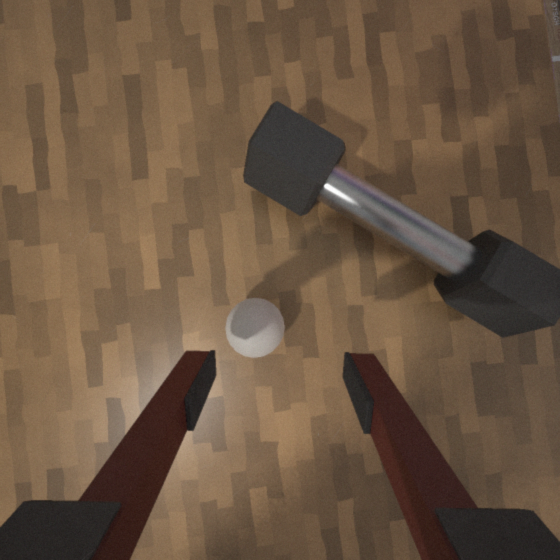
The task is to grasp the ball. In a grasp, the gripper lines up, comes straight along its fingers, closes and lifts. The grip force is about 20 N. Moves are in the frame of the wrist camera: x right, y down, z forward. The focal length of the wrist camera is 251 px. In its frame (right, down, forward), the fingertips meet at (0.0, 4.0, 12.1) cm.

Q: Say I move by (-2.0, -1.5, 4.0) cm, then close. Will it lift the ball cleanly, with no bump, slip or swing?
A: Yes.
